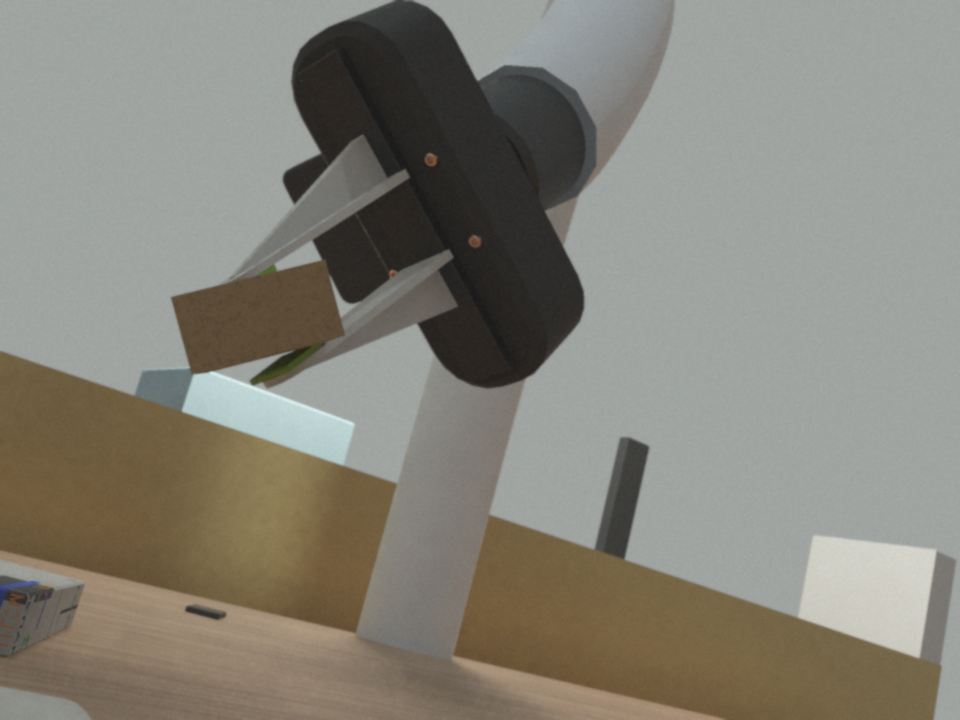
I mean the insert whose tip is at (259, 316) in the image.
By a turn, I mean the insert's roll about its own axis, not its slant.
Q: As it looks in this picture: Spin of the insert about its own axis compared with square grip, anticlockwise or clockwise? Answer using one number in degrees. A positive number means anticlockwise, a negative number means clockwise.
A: -16.0
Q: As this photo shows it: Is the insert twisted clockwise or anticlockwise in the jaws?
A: clockwise
